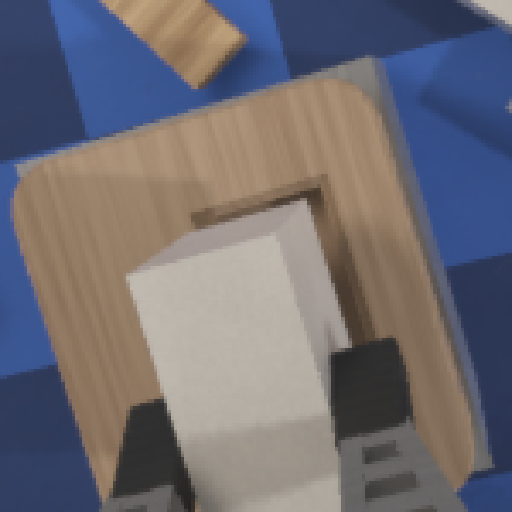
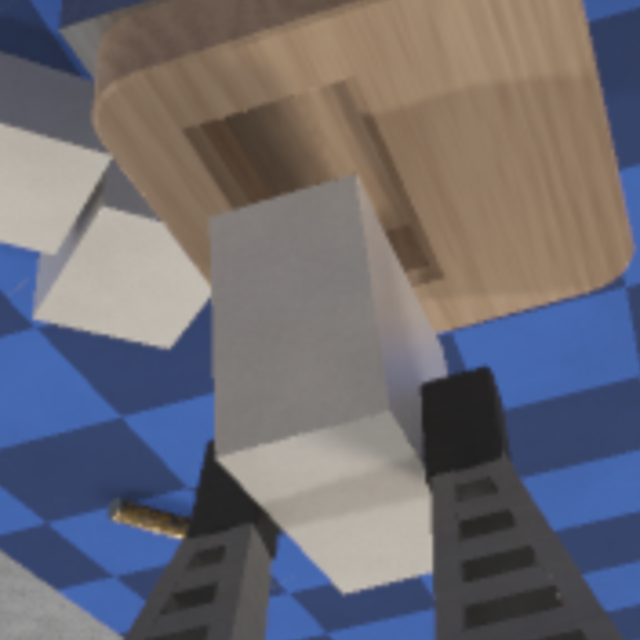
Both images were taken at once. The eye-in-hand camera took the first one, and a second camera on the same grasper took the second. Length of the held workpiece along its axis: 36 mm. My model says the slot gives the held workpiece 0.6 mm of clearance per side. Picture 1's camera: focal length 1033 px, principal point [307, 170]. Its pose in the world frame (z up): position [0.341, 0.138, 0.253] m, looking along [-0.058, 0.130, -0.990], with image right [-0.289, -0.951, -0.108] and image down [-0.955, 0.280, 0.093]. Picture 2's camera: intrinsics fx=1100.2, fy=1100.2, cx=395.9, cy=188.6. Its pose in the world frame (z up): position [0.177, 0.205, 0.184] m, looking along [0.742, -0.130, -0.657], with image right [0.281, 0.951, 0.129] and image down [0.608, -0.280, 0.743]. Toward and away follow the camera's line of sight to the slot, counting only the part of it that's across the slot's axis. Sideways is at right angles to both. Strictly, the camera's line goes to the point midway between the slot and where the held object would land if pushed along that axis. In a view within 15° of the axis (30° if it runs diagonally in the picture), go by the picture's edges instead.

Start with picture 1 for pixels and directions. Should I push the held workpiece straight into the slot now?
Yes. It's lined up and straight, so guide it straight in.
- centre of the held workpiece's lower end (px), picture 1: [286, 348]
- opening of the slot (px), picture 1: [298, 328]
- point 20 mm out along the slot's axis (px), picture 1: [284, 359]
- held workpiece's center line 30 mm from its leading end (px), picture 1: [258, 406]
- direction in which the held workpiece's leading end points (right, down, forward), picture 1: [0.11, -0.09, 0.99]
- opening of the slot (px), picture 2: [326, 211]
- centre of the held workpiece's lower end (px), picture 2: [337, 288]
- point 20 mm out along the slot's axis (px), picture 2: [338, 315]
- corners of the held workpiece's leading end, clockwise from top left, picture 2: [209, 217], [355, 173], [442, 347], [322, 380]
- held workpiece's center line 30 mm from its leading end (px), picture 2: [359, 473]
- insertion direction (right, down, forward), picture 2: [-0.13, -0.74, 0.66]
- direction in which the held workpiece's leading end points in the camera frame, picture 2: [-0.13, -0.74, 0.66]
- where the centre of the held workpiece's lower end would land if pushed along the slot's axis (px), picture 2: [328, 212]
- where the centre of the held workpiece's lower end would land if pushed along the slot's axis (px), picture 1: [297, 326]
